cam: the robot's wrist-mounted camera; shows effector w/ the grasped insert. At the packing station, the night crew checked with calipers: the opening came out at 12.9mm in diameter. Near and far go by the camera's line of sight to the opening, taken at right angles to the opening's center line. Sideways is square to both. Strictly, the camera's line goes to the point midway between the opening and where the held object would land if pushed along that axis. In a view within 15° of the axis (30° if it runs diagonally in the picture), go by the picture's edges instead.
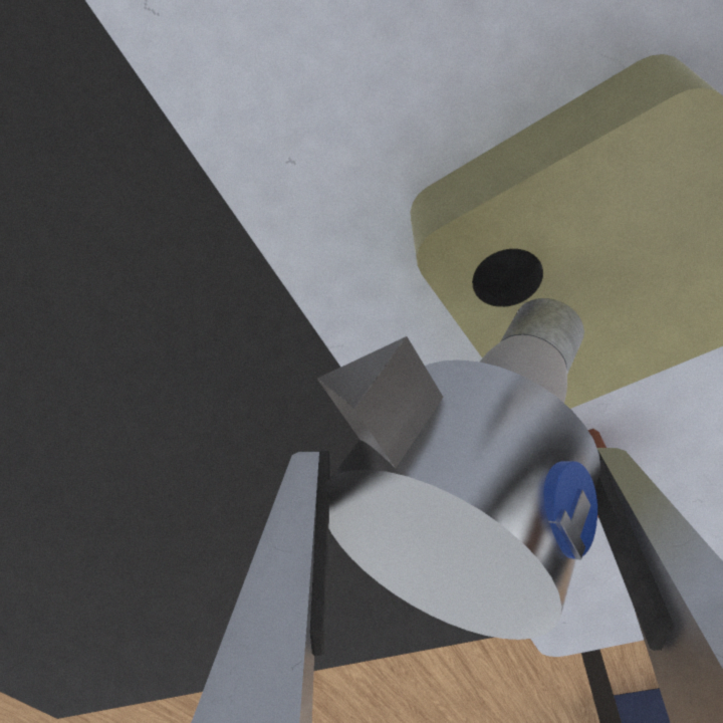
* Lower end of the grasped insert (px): (549, 324)
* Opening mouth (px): (507, 278)
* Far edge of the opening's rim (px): (516, 304)
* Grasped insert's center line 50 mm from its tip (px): (432, 556)
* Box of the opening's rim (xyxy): [472, 248, 543, 306]
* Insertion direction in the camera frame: [-0.02, -0.67, 0.74]
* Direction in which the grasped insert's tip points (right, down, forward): [0.48, -0.64, 0.60]
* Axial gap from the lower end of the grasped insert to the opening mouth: 8.4 mm
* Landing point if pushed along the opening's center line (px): (539, 296)
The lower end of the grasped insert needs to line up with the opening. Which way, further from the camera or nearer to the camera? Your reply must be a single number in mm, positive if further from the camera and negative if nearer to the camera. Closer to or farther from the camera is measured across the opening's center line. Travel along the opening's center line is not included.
-6.5
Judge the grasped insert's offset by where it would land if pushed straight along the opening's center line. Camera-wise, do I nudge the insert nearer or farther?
nearer
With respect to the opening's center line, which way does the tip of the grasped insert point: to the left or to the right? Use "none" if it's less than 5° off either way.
Right
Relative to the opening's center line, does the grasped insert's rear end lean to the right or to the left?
Left
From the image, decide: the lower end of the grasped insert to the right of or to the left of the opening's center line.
Right
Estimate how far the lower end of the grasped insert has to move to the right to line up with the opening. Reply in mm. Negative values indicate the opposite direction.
-4.3
